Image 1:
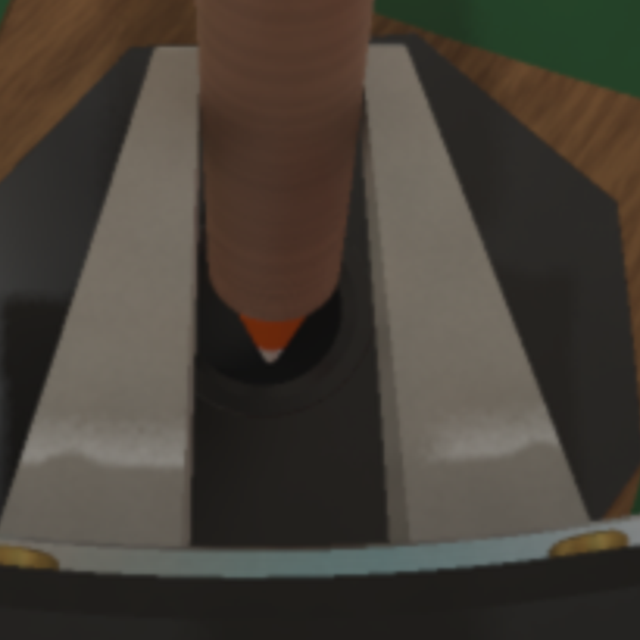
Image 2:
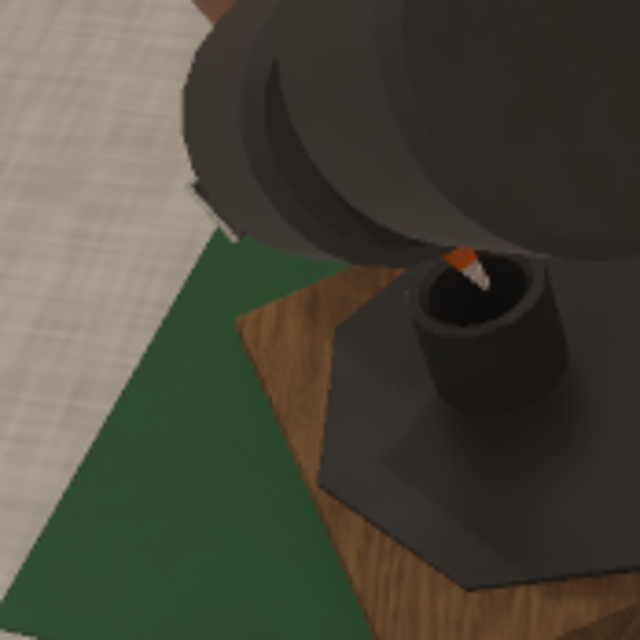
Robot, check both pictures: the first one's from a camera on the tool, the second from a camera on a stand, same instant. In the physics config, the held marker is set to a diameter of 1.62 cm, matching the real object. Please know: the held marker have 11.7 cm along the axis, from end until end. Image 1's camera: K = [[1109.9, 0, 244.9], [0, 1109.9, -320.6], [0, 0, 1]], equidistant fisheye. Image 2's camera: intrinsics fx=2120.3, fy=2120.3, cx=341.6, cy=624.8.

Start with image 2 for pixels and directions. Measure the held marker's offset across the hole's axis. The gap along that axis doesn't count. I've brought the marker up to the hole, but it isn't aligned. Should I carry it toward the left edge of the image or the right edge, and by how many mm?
The left edge, 3 mm
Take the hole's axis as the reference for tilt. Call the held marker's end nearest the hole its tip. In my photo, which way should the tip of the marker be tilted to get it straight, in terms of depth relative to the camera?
Away from the camera
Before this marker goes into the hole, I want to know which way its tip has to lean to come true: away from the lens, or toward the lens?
Away from the lens
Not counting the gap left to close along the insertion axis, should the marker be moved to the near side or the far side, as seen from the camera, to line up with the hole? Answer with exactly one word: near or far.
far
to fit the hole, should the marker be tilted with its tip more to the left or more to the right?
left
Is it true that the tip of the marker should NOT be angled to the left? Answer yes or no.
no
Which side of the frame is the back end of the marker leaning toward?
Left
